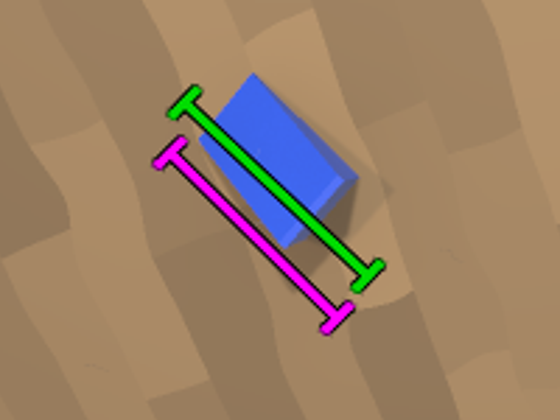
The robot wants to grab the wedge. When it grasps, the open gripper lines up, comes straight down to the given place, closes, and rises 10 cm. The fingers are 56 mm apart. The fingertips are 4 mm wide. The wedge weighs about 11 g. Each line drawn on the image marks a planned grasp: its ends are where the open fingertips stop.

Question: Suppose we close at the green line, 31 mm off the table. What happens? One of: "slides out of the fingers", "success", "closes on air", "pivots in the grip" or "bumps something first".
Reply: closes on air
